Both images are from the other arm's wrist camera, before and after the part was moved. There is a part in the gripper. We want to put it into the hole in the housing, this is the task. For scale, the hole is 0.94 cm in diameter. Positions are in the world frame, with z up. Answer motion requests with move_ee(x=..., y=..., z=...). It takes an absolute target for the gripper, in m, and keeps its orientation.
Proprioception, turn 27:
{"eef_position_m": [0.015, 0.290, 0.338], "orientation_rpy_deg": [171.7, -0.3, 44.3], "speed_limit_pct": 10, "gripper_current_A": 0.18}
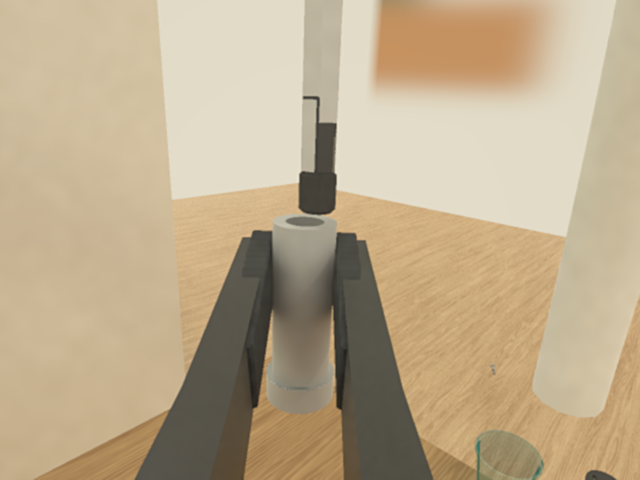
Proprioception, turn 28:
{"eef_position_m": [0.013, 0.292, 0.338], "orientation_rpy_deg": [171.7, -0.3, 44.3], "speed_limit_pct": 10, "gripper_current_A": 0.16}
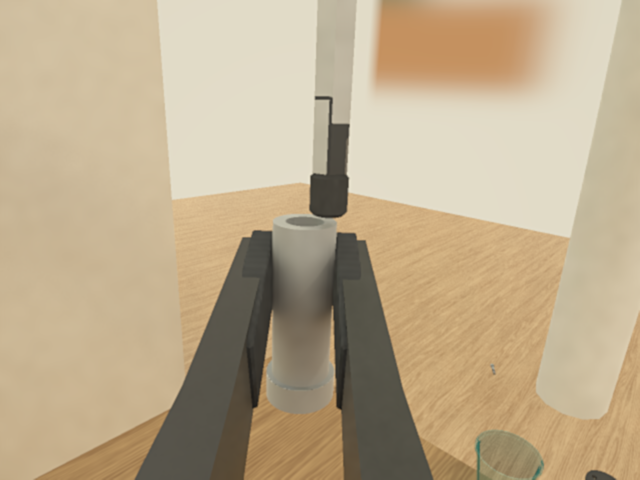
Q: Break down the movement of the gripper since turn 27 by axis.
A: [-0.002, 0.002, 0.000]
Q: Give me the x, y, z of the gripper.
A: [0.013, 0.292, 0.338]
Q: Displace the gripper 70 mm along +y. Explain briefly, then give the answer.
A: Now at [0.013, 0.292, 0.338]
Move by [0.000, 0.070, 0.000]
x: 0.013 + 0.000 = 0.013
y: 0.292 + 0.070 = 0.362
z: 0.338 + 0.000 = 0.338
=> move_ee(x=0.013, y=0.362, z=0.338)
